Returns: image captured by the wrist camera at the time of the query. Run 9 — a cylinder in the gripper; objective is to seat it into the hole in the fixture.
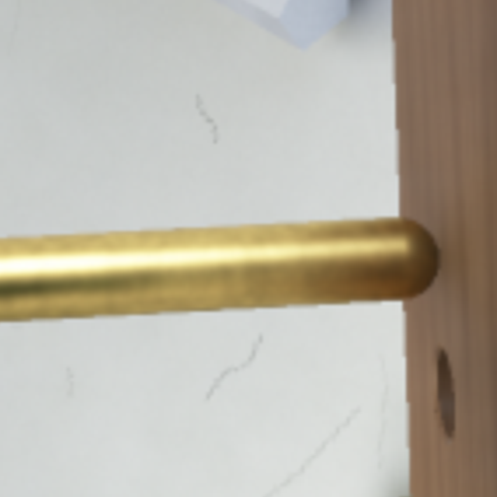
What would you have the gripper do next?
Shift the cylinder 9 mm toward the bottom of the picture and 2 mm further from the camera. Then push it straight in.
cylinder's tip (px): (438, 256)
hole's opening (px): (443, 394)
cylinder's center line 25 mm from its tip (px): (44, 277)
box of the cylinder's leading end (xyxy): [433, 237, 442, 275]
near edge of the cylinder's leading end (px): (441, 255)
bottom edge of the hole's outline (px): (446, 439)
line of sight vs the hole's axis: 77.4 deg
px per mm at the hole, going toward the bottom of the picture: 16.2
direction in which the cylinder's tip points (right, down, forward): [1.00, -0.04, 0.05]
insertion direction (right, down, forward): [1.00, -0.03, 0.06]
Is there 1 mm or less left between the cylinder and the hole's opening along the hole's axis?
yes
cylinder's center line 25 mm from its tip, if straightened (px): (44, 273)
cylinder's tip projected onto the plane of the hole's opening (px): (440, 256)
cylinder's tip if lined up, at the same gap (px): (440, 394)
